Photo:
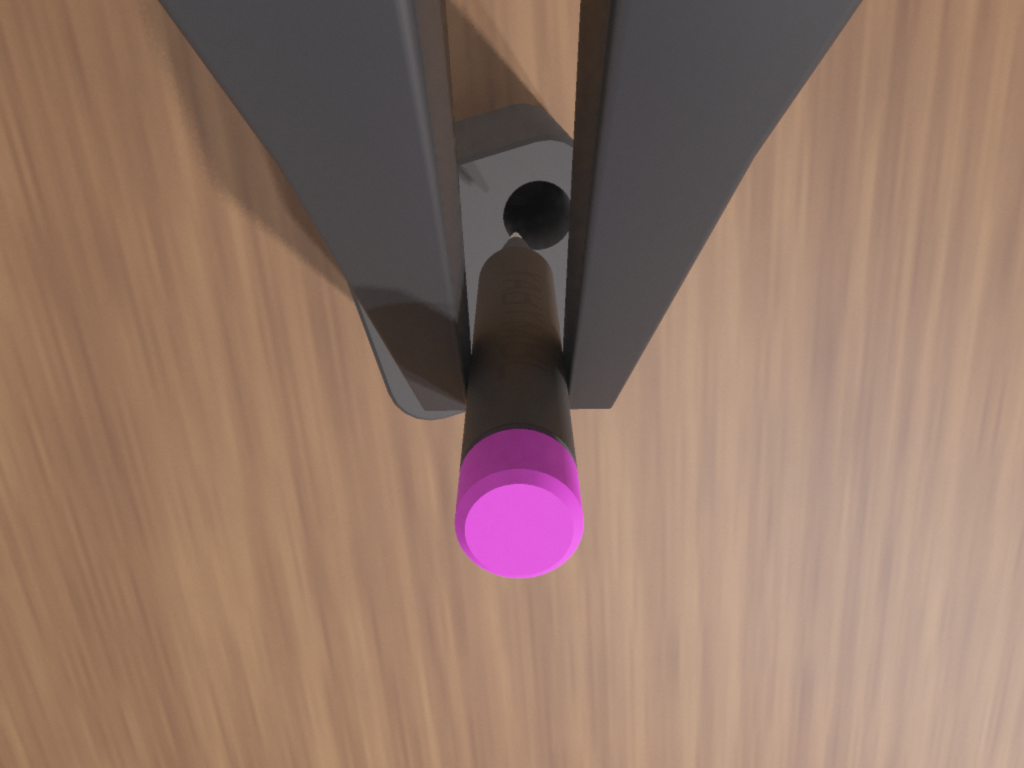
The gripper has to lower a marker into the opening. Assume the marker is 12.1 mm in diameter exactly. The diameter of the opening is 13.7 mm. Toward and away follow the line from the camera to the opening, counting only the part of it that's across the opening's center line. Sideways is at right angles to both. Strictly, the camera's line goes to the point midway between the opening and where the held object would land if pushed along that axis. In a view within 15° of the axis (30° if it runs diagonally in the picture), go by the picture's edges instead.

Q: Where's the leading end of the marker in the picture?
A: (515, 235)

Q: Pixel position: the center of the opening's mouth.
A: (538, 215)

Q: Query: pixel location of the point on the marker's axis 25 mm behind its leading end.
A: (516, 278)

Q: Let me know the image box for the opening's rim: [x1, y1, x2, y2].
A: [503, 180, 572, 249]

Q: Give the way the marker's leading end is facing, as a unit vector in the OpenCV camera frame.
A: [0.00, -0.42, 0.91]

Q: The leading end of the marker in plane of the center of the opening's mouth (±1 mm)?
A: no

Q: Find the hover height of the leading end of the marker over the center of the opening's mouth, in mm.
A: 8 mm

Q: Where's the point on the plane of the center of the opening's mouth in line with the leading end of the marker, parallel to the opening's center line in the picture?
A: (510, 223)
